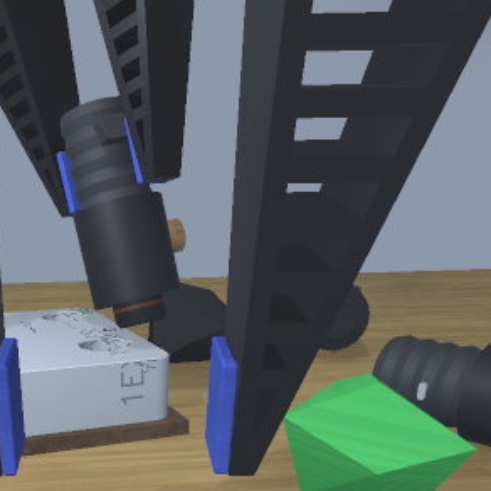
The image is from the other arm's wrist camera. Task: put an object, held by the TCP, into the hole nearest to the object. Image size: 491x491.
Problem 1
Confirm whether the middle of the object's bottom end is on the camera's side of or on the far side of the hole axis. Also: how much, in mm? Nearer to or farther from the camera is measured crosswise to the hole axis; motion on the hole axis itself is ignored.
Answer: Hard to tell from this view: probably between 9 mm to the camera's side and 3 mm to the far side. I'd look again from closer, or from another side.

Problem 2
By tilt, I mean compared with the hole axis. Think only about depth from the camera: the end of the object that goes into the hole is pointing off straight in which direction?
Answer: Toward the camera

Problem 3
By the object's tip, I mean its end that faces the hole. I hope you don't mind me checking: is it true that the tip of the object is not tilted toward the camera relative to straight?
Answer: No

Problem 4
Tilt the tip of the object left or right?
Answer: Left

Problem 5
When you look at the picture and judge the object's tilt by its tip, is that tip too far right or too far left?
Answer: The tip is too far right.

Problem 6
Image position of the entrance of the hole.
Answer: (106, 344)

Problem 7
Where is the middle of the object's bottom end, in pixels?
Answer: (142, 323)

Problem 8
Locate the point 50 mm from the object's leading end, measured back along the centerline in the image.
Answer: (110, 175)

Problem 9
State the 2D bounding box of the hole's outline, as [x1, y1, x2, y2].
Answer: [79, 338, 133, 350]

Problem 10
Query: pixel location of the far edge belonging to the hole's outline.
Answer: (106, 338)

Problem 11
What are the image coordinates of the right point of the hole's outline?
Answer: (133, 344)

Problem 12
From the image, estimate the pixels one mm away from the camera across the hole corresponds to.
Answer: 0.7

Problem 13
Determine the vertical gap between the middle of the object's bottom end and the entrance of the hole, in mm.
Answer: 8 mm

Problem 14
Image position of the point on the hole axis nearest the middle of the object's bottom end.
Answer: (106, 322)

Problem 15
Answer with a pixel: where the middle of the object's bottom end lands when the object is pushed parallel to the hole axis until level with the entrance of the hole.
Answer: (142, 345)
